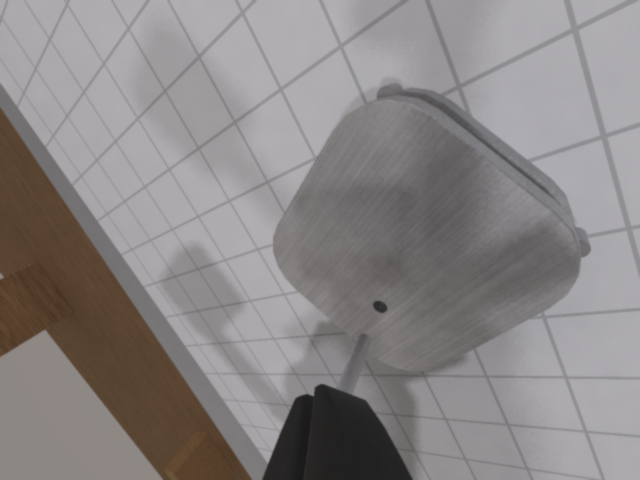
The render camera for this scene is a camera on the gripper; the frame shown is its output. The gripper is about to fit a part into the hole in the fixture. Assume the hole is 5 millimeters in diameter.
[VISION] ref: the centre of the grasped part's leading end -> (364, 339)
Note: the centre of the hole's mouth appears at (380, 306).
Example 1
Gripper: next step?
Swing the part's back end 4° left and 7° to the far side, pivoting on its leading end. Shift the part 1 mm left. Then slide it straight in.
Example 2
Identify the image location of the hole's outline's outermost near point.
(382, 302)
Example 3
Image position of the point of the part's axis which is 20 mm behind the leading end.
(344, 391)
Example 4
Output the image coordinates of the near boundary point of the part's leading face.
(367, 334)
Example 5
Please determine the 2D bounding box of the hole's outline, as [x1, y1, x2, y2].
[373, 300, 387, 312]
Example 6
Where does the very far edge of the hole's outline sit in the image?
(377, 311)
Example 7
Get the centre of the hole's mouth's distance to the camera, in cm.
11.8 cm
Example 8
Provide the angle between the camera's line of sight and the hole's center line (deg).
44°
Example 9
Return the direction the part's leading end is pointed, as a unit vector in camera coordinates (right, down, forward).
[0.37, -0.41, 0.84]
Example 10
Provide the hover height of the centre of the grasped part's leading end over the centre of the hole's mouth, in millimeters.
15 mm
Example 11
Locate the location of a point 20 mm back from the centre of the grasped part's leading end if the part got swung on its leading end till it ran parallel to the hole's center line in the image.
(336, 392)
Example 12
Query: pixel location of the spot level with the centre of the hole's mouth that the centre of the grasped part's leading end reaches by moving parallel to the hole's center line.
(381, 308)
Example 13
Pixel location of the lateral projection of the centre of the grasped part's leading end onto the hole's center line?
(363, 337)
